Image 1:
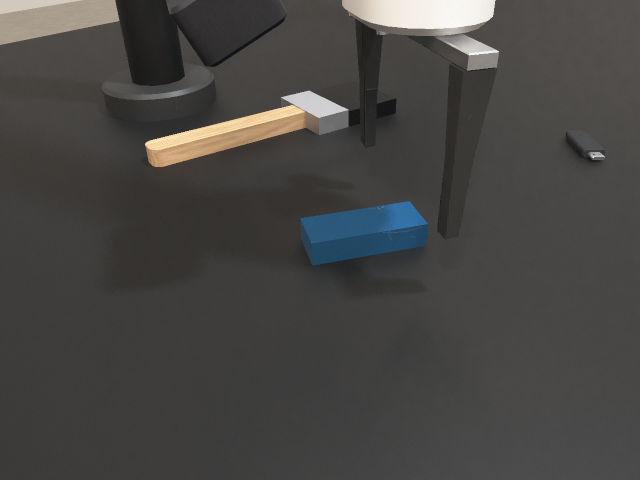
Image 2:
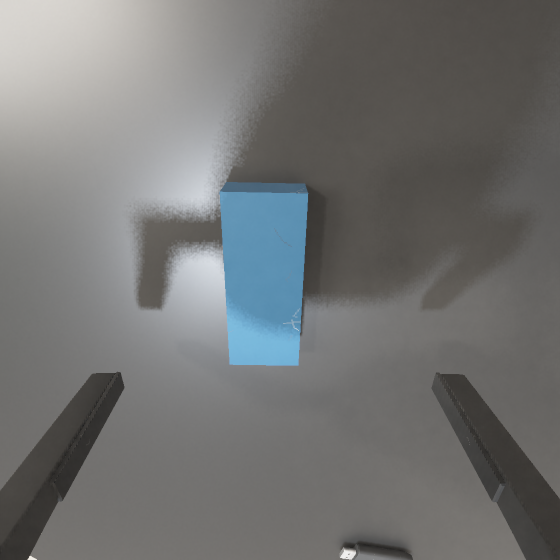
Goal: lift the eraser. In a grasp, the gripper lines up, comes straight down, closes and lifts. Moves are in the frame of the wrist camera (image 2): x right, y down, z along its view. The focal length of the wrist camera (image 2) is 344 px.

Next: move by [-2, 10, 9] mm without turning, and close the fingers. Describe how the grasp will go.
The fingers miss it, and close on air.
